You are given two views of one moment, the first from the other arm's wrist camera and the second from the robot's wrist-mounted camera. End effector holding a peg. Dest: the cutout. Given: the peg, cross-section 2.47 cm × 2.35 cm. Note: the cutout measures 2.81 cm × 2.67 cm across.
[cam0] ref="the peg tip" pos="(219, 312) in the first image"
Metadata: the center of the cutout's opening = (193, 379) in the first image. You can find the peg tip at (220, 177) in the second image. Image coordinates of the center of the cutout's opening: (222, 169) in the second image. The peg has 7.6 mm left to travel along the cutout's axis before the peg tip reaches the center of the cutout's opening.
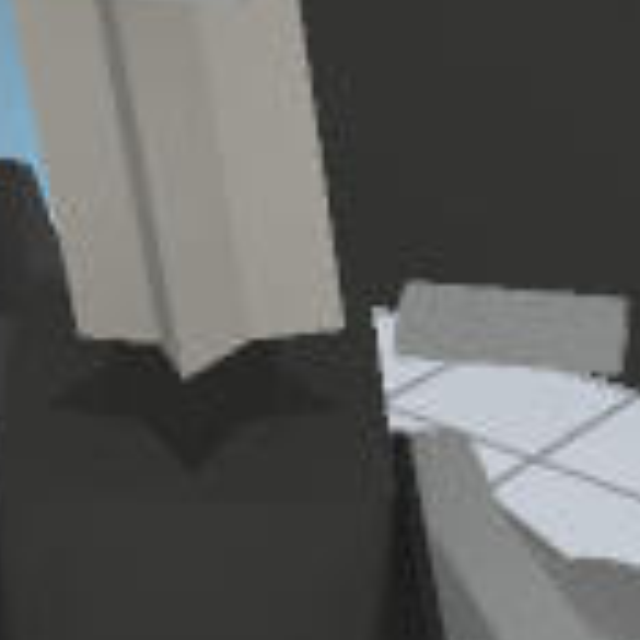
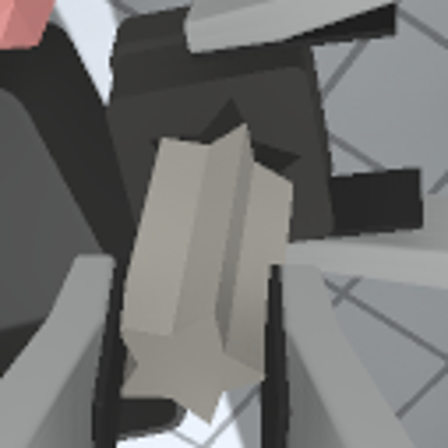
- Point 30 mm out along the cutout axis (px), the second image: (220, 252)
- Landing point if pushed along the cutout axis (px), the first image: (218, 381)
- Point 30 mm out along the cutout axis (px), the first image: (197, 89)
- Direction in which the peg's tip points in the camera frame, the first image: [0.16, 0.84, 0.52]
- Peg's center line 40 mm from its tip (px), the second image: (191, 337)
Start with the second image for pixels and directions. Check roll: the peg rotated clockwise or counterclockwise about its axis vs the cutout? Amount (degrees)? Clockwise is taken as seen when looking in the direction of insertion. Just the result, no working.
Clockwise, 14°
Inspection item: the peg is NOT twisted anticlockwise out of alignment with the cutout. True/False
True
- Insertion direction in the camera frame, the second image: [0.04, -0.57, 0.82]
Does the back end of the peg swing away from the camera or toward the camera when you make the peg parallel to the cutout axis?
Toward
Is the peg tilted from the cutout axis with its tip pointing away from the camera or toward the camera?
Toward
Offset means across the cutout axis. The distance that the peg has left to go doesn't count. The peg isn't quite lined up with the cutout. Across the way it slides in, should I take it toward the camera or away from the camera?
away
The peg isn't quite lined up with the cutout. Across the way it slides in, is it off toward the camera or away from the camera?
toward
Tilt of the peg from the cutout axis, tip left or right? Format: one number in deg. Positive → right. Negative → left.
+6
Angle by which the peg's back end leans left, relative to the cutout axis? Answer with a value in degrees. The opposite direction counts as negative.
+6
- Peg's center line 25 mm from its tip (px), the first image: (175, 52)
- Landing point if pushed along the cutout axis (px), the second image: (221, 158)
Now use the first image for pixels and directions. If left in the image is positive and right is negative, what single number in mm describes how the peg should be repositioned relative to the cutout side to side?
+2.3 mm
